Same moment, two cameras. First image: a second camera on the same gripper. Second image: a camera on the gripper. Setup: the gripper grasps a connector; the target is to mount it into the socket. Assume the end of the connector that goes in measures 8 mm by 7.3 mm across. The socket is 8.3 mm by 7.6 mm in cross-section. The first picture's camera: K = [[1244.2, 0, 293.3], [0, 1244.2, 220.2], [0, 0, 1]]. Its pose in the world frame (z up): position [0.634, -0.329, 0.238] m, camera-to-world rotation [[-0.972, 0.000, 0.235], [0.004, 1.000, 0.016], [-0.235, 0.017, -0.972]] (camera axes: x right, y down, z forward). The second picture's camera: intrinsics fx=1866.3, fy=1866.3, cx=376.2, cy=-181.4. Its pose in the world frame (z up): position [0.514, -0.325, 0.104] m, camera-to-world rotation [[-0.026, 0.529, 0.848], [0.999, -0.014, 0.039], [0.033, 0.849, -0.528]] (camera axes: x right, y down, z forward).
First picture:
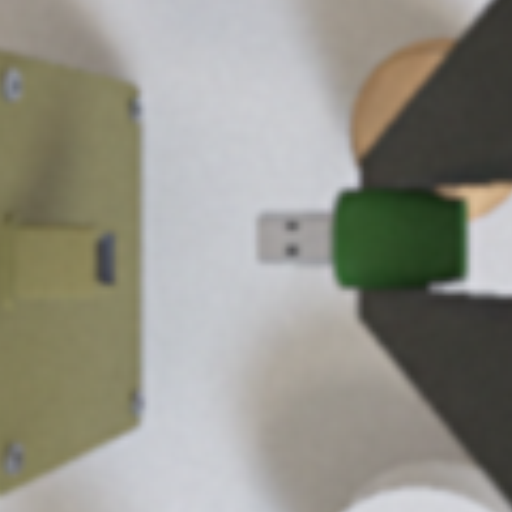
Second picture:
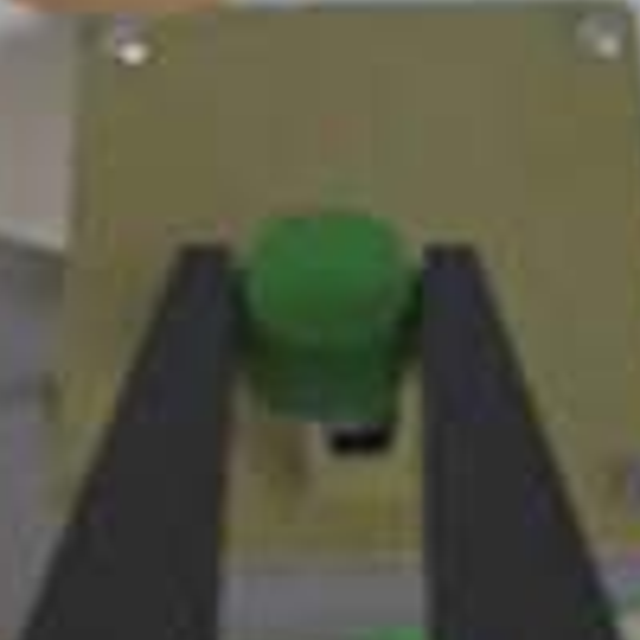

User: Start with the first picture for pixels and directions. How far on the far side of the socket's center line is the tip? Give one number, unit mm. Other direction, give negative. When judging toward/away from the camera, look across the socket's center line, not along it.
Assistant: -3.8
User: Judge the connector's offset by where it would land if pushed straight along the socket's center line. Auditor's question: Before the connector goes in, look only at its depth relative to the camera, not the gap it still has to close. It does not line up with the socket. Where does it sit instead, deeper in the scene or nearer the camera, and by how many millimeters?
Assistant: Nearer the camera, 3.8 mm
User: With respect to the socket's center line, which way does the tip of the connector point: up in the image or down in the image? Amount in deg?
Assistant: 0°
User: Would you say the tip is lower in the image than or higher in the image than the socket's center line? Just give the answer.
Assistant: higher
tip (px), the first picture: (261, 238)
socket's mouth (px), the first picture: (105, 259)
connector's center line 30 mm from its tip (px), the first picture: (462, 239)
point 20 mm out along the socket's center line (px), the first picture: (227, 260)
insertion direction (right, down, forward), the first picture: [-0.97, 0.00, 0.23]
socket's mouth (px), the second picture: (360, 418)
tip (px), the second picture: (326, 385)
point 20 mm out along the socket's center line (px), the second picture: (363, 363)
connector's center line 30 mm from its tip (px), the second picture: (328, 278)
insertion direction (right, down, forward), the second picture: [-0.03, 0.53, 0.85]
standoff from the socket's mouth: 26.3 mm
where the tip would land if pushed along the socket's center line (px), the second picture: (325, 455)
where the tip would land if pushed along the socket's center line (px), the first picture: (96, 237)
